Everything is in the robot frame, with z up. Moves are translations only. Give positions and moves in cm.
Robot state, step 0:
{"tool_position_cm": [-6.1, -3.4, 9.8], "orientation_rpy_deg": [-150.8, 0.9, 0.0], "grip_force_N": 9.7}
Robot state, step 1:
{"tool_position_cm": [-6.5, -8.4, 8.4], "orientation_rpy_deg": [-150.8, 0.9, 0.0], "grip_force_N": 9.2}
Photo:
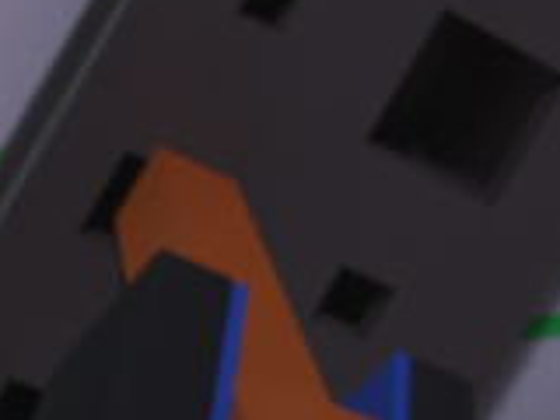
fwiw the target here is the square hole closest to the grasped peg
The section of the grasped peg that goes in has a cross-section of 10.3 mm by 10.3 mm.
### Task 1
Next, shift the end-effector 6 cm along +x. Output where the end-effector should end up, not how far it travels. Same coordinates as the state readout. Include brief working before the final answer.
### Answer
Now at [-6.5, -8.4, 8.4]
Move by [6.0, 0.0, 0.0]
x: -6.5 + 6.0 = -0.5
y: -8.4 + 0.0 = -8.4
z: 8.4 + 0.0 = 8.4
Final answer: [-0.5, -8.4, 8.4]
